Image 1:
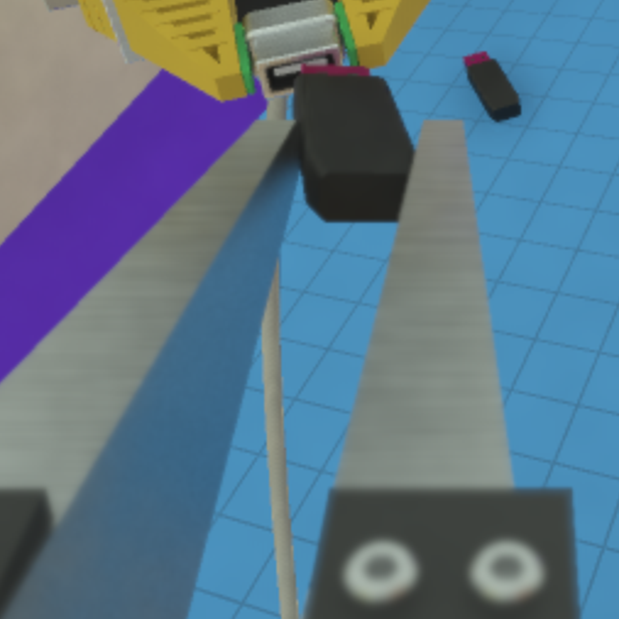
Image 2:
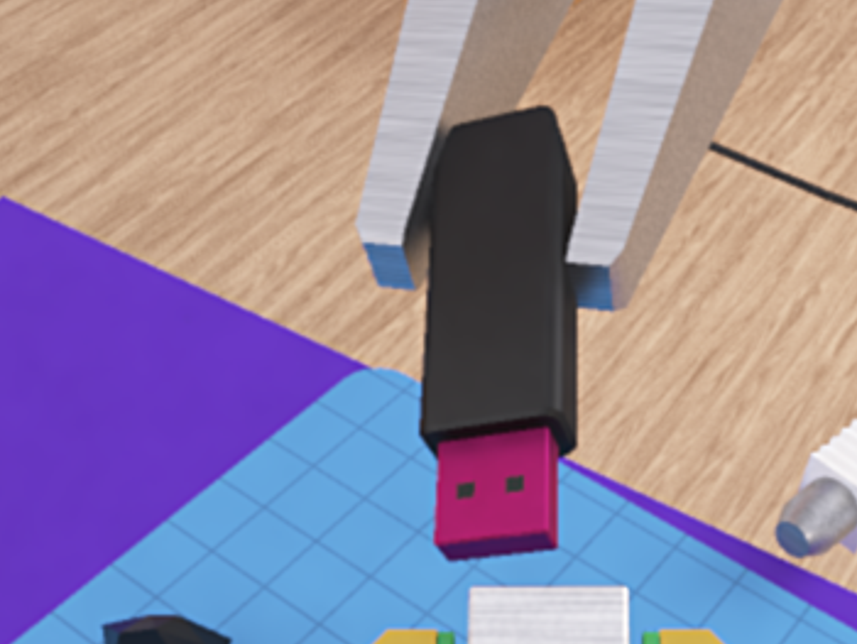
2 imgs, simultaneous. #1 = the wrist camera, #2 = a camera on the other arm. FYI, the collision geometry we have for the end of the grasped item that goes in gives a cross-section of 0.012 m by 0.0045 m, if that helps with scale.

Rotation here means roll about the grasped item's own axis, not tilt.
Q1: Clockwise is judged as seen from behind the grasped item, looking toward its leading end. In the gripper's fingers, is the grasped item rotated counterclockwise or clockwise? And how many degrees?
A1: 7° clockwise
